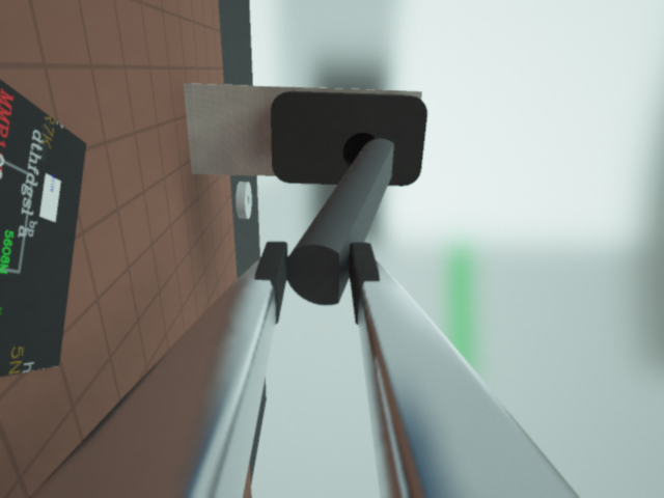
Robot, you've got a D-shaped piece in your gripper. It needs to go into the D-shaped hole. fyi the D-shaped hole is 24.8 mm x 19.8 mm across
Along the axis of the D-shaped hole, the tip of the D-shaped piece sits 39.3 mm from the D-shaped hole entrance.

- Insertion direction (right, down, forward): [-0.02, -0.37, 0.93]
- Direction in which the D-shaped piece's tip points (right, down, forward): [0.27, -0.50, 0.83]
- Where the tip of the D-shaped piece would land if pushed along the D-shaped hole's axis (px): [372, 149]
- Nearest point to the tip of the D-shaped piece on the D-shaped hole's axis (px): [368, 163]
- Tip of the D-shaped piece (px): [380, 159]

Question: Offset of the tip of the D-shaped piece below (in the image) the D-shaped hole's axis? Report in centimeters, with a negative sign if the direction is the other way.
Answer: -0.20

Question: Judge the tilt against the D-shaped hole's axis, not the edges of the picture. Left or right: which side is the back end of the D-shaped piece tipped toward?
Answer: Left

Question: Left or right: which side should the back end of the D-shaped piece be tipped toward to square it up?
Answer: Right
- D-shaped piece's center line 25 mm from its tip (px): [372, 175]
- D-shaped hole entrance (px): [362, 152]

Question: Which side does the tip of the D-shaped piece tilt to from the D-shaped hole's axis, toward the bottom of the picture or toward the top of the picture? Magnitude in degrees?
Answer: 9 degrees up

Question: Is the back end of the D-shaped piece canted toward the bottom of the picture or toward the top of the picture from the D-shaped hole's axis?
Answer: Down
